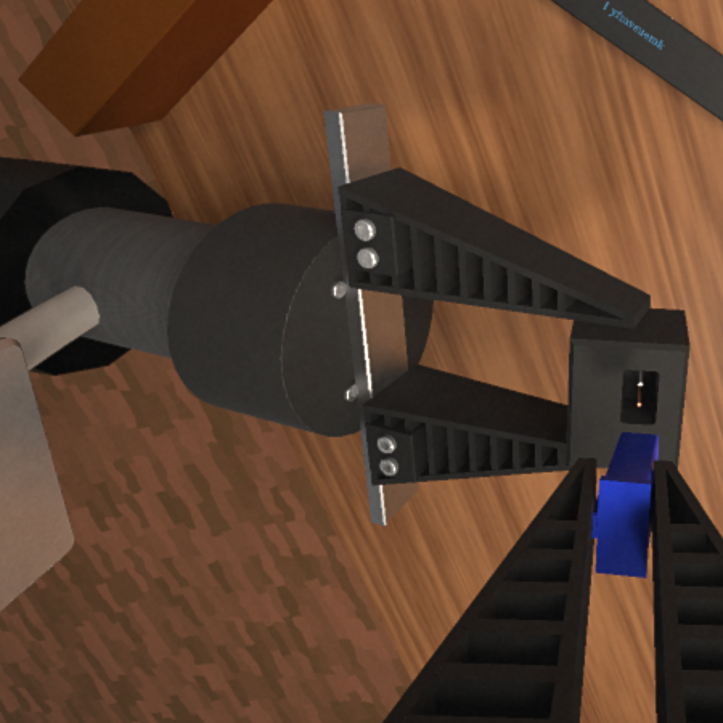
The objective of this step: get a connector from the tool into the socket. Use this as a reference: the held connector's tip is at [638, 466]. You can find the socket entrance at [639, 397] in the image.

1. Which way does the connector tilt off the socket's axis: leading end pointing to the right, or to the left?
Right
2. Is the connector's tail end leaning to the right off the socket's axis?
No
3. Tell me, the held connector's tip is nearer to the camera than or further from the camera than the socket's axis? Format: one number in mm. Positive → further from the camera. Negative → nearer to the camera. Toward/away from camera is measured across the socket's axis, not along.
+3.0
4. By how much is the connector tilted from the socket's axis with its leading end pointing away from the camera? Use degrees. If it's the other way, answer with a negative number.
+18
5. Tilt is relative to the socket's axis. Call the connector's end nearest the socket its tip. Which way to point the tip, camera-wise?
Toward the camera.
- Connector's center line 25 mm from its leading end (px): [625, 518]
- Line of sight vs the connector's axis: 21°
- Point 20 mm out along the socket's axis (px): [639, 448]
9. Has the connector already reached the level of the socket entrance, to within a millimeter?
No
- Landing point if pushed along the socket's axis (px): [638, 408]
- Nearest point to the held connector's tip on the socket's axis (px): [639, 455]
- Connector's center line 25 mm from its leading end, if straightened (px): [638, 557]
